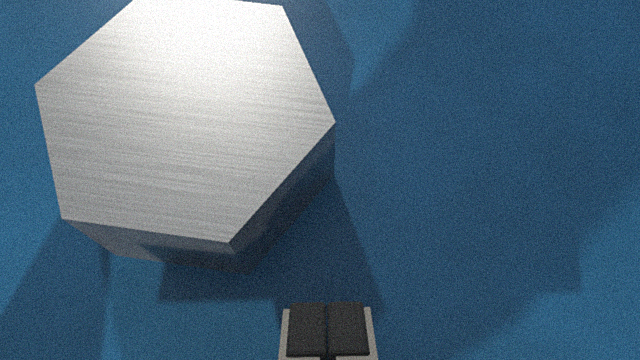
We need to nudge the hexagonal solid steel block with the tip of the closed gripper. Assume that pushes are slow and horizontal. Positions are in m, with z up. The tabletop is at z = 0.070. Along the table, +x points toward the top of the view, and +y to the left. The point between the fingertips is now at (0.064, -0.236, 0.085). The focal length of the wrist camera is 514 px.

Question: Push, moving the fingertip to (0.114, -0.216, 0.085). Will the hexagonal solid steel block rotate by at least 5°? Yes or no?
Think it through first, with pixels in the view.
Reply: The push goes from (326, 319) to (263, 157).
In the view, it goes mostly up.
The center of mass is at (197, 133). Projected to the push's height, it's at (199, 138).
The push's line passes right of the center of mass.
Pushing up, right of the center of mass, turns it counterclockwise.
Answer: Yes

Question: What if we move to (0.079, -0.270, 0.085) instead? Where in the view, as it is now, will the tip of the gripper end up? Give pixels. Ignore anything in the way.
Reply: (443, 265)

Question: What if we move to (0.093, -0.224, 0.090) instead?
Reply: (283, 215)
